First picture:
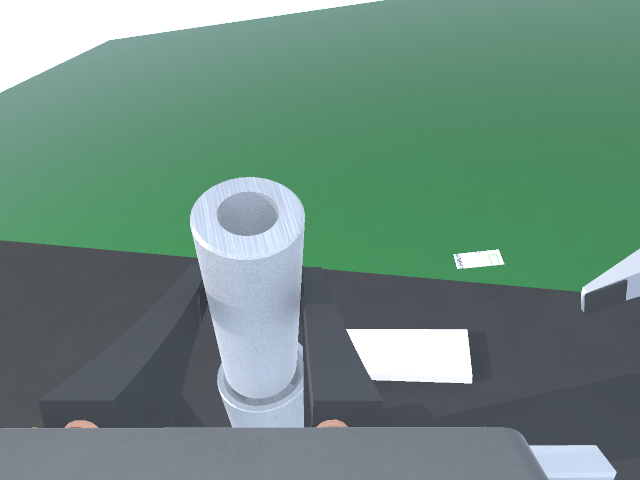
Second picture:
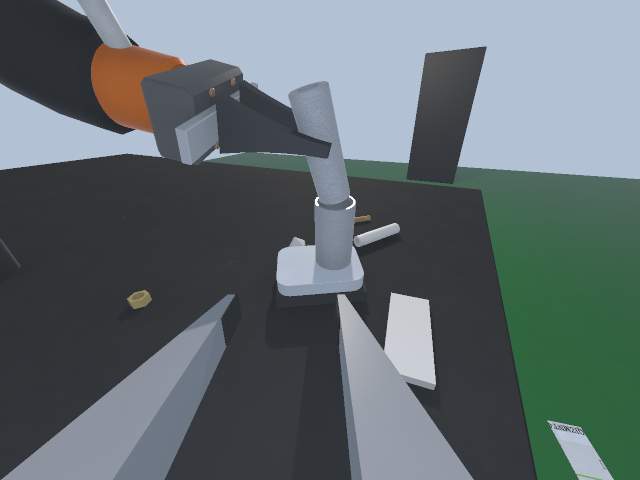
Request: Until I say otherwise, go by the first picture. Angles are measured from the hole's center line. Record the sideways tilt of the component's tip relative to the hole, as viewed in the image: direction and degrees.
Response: Left, 4°
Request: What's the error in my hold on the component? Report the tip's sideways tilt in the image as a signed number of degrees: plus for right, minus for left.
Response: -4°
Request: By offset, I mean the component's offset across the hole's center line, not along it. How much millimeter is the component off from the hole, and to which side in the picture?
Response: 0.7 mm to the left
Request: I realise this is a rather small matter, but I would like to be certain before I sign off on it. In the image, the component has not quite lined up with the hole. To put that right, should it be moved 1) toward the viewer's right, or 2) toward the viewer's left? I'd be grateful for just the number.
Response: 1
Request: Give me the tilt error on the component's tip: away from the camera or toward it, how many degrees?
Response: Away from the camera, 15°
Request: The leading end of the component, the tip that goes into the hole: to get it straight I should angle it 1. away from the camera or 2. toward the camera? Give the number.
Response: 2
